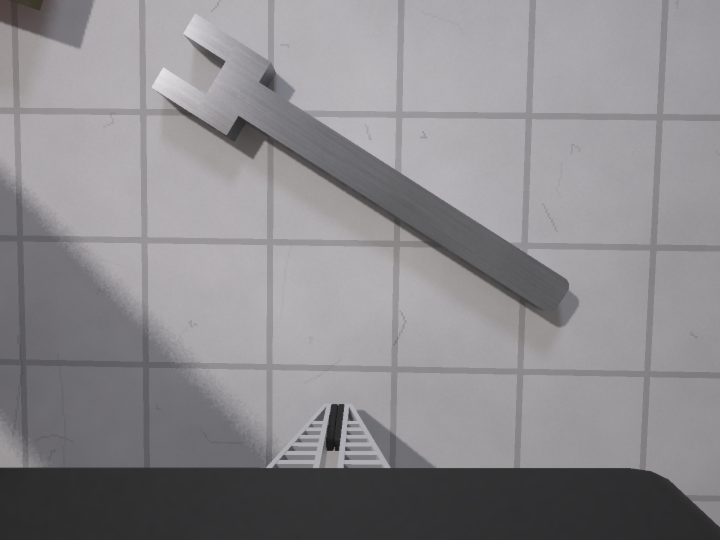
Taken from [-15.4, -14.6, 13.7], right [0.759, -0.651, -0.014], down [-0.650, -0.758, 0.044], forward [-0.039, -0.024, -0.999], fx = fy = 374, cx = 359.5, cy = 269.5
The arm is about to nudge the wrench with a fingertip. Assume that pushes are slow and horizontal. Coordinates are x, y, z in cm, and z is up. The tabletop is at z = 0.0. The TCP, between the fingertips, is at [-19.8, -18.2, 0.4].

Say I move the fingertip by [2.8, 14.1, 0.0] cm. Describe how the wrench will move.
It slides along with almost no turn.

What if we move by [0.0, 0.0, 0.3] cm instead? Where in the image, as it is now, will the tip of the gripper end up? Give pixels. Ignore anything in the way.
[337, 412]

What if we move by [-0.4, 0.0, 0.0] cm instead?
[329, 416]
